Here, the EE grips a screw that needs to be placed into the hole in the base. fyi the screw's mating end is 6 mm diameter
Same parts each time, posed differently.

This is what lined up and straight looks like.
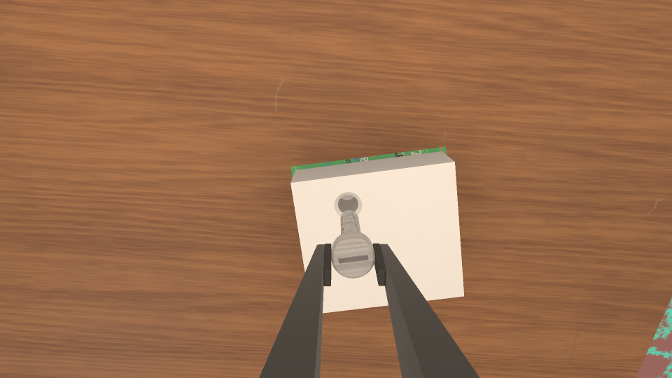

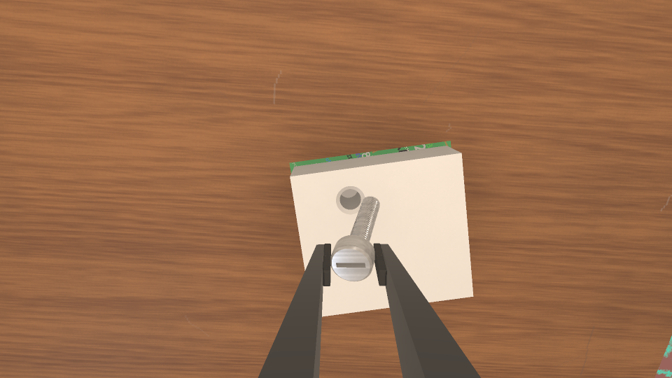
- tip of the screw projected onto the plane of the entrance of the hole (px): (368, 197)

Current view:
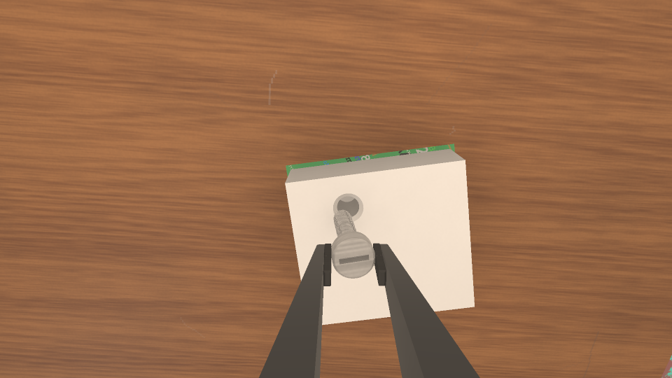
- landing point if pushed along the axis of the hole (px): (342, 217)

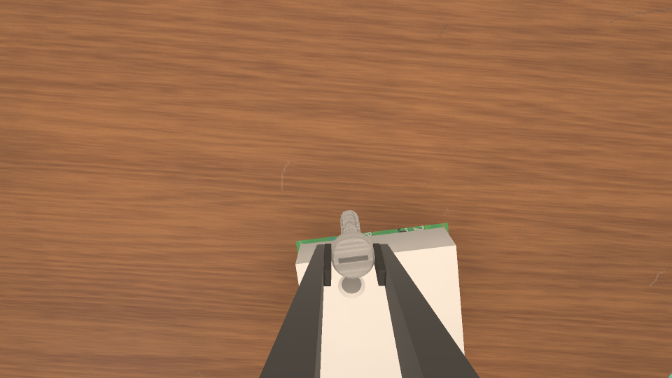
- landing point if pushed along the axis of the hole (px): (348, 208)

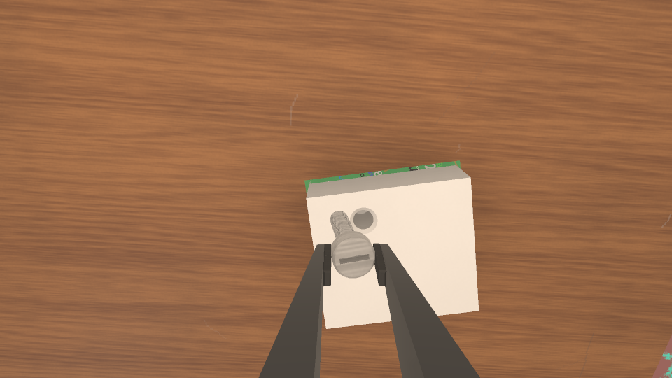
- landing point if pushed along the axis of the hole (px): (338, 207)

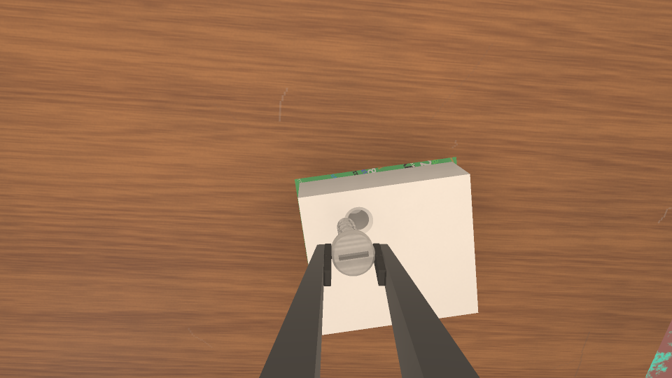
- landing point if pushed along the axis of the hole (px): (344, 221)

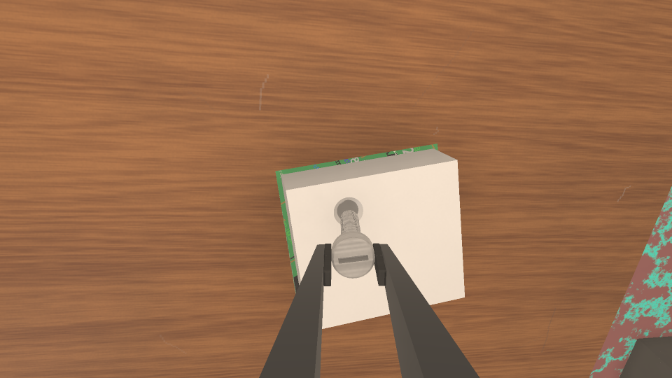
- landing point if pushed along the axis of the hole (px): (348, 217)

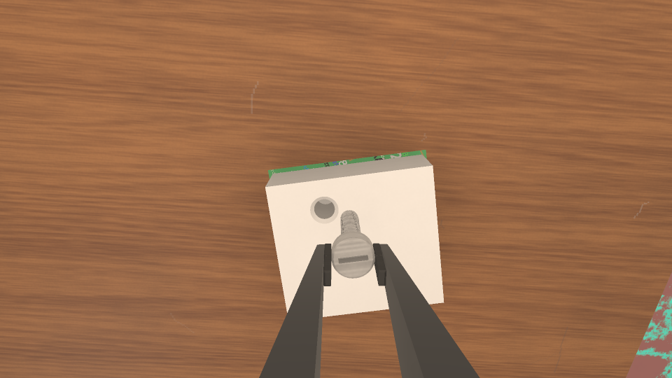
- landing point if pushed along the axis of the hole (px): (348, 208)
